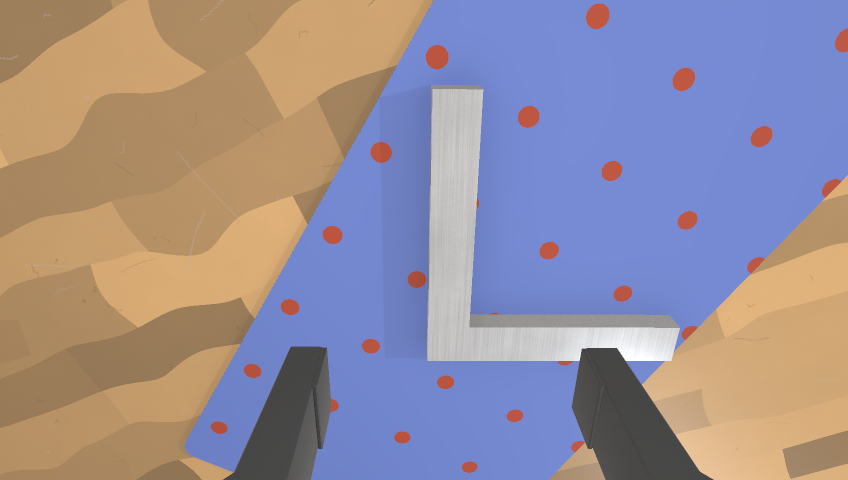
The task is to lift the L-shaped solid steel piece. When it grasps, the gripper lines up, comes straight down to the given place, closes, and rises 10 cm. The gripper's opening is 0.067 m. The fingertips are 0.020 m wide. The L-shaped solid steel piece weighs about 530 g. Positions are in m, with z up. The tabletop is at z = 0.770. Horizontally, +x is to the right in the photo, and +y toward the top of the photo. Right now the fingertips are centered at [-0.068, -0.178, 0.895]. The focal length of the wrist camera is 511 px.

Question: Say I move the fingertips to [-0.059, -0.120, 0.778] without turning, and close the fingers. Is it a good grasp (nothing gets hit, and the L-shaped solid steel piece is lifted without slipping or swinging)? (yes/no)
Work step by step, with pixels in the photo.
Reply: Open fingertips: [382, 92] and [537, 94]
Their height above the table: 0.008 m
Way in: clear.
The fingers overlap it by 0.004 m from their tips.
Width at the pads: 0.021 m
Once gripped, the pads press on it head-on.
Weight: about 530 g
Center of mass: [505, 283], 0.096 m horizontally from the middle of where it's gripped
That's more twist than the pads can resist.
Answer: no
